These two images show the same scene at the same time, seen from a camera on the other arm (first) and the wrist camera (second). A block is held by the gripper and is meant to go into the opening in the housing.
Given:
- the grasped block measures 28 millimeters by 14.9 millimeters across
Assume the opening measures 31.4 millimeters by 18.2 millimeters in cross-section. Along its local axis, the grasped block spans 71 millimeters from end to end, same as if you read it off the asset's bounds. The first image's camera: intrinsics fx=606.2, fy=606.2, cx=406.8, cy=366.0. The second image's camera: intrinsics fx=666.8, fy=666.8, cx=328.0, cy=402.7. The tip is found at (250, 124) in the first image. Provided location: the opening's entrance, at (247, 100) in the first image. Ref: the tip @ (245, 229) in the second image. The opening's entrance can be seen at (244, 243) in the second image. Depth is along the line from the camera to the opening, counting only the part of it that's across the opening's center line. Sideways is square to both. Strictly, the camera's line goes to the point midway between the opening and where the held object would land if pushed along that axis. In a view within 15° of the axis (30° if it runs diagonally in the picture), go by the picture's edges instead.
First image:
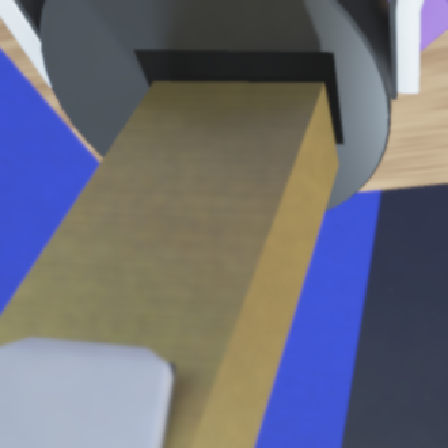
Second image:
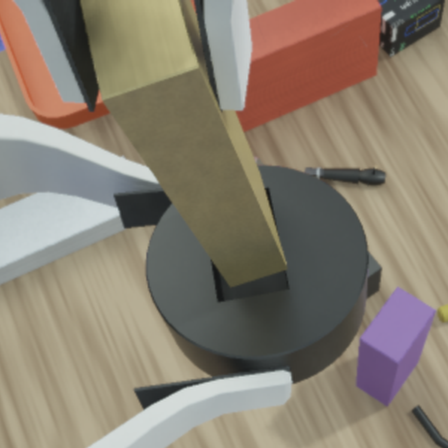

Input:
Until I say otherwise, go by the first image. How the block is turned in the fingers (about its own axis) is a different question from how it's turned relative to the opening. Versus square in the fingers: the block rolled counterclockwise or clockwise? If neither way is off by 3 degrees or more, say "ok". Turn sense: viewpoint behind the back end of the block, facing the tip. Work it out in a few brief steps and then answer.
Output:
Across its tip, its midline runs from (171, 122) to (332, 125)
Square in the fingers, that would run from (165, 97) to (332, 149)
So it's rolled about 19° counterclockwise
Final answer: counterclockwise
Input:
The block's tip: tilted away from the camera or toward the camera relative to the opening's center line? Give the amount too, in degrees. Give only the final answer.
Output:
away, 4 degrees
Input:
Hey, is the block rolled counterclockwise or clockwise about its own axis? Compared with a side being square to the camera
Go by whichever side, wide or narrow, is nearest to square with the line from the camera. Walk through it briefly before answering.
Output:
Across its tip, its midline runs from (171, 122) to (332, 125)
Square to the camera, that would run from (168, 76) to (325, 166)
So it's rolled about 35° counterclockwise
Final answer: counterclockwise
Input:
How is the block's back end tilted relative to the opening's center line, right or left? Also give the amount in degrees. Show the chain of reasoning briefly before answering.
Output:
Tip at (250, 124)
30 mm back along its center line: (192, 250)
If it were straight, that would be at (221, 268)
The difference has a component of 31.6 px left
At about 7.49 px/mm, that's 31.6 / 7.49 = 4.2 mm
Its back end leans asin(4.2 / 30) = 8° that way, so its tip points right
Final answer: left, 8 degrees
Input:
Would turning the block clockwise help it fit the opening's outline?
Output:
Yes.
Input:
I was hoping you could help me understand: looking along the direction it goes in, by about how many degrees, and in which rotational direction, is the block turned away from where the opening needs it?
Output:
4° counterclockwise
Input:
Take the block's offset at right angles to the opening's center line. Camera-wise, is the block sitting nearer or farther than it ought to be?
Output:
farther
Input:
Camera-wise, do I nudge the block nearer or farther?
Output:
nearer
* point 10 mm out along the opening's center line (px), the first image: (238, 142)
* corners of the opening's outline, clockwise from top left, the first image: (133, 49), (333, 51), (344, 144), (172, 142)
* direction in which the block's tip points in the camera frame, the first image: [0.12, -0.81, 0.57]
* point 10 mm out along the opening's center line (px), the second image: (238, 219)
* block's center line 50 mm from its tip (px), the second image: (178, 99)
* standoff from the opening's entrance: 4.2 mm
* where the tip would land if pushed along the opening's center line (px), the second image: (248, 239)
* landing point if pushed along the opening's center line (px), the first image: (254, 106)
